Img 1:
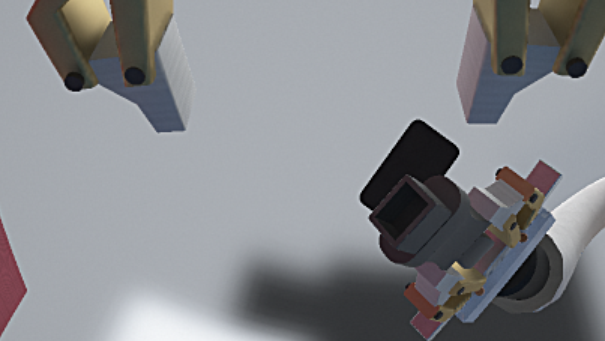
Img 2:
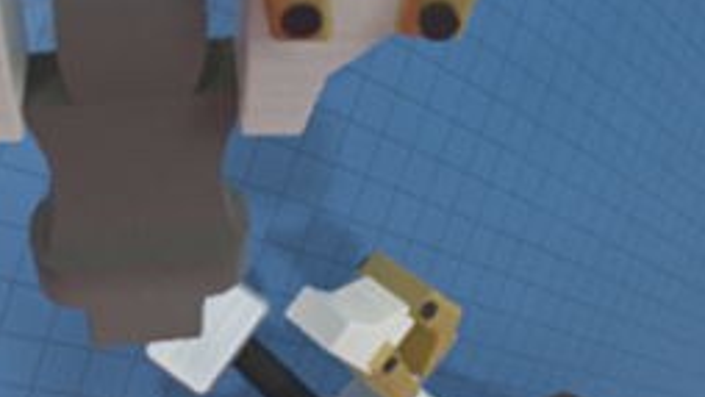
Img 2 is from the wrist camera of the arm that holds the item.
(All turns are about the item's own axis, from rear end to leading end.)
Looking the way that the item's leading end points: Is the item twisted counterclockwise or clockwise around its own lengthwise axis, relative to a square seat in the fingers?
counterclockwise
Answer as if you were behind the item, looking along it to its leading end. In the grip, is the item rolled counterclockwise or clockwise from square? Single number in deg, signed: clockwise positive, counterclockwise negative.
-5
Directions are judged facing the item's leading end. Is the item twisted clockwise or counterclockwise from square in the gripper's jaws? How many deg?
5° clockwise
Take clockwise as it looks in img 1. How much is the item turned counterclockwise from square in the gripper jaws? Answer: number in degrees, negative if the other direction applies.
-5
